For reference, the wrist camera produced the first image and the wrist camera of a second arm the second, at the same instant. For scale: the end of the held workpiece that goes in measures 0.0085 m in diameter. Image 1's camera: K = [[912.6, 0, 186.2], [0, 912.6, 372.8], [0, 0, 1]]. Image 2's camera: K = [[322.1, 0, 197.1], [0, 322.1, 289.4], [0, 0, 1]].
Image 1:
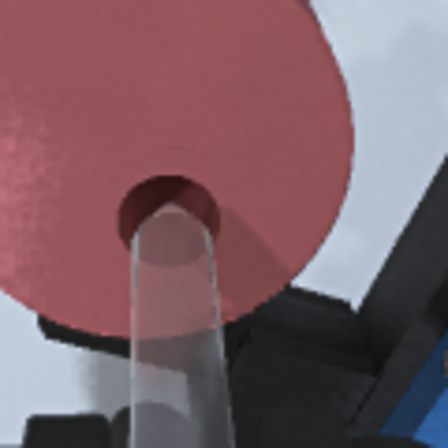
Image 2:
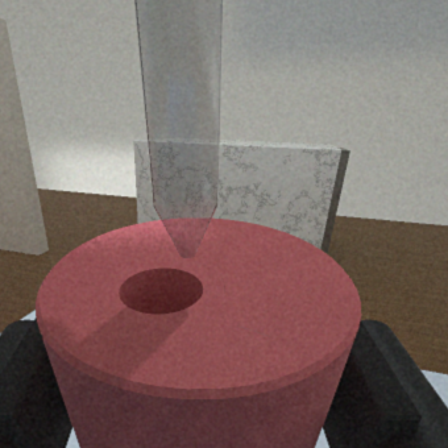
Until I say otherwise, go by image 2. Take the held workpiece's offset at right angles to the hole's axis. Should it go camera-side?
Yes.
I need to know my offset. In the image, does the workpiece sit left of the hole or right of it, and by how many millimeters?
Right of it, 4 mm
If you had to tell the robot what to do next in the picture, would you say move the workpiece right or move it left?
I'd say move it left.
